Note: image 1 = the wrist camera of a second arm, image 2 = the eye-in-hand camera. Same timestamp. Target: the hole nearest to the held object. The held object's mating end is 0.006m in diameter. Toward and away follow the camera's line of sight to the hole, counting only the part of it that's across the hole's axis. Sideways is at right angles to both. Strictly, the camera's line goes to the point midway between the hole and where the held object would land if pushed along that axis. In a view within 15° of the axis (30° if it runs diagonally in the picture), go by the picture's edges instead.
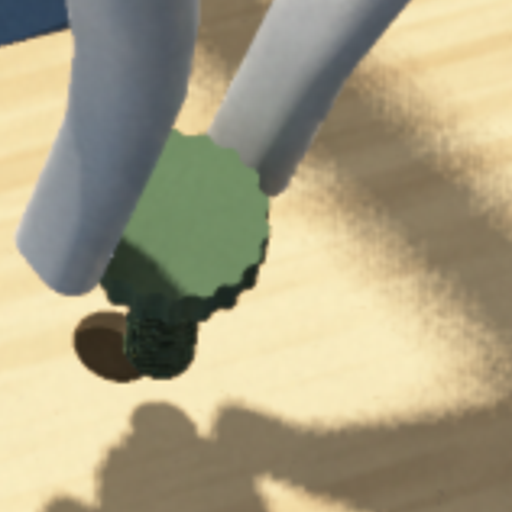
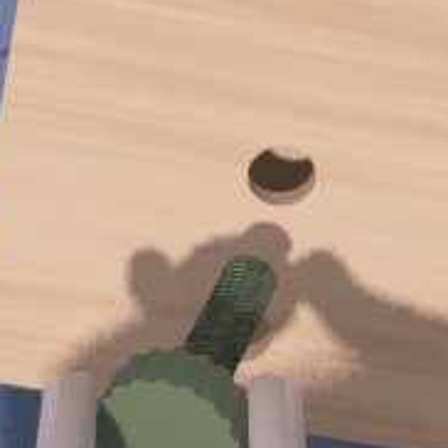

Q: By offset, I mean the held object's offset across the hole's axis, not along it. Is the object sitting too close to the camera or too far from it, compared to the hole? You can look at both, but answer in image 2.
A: Too far

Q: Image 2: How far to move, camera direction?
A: 5.6 mm toward the camera.

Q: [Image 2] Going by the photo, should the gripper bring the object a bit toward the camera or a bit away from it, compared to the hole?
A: A bit toward the camera, 5.6 mm.

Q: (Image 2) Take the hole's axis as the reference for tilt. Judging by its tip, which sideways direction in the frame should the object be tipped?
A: Left

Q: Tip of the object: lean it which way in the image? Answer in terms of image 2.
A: Left

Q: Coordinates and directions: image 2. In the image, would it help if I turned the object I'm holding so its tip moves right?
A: No

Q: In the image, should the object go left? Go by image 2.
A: No

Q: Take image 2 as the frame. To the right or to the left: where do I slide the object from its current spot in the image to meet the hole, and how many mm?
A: To the right, 3.9 mm
